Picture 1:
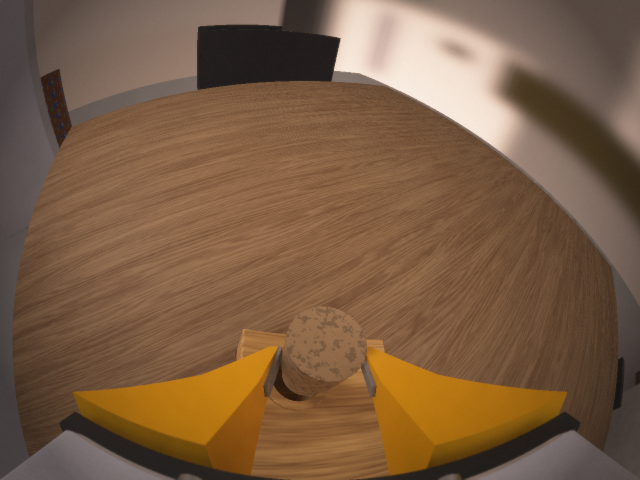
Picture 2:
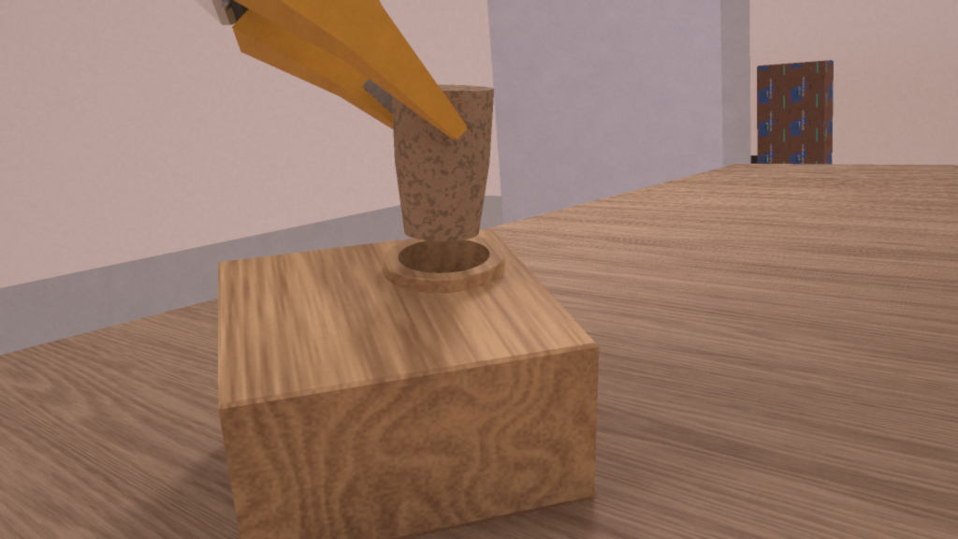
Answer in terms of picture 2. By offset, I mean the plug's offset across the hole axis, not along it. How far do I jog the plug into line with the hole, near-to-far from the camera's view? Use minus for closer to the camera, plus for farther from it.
+1 mm

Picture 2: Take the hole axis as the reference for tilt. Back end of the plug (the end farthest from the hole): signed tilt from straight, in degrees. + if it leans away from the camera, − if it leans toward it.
7°

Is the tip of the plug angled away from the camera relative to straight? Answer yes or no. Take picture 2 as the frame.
no

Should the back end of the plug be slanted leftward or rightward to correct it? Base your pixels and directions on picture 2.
It should be slanted leftward.
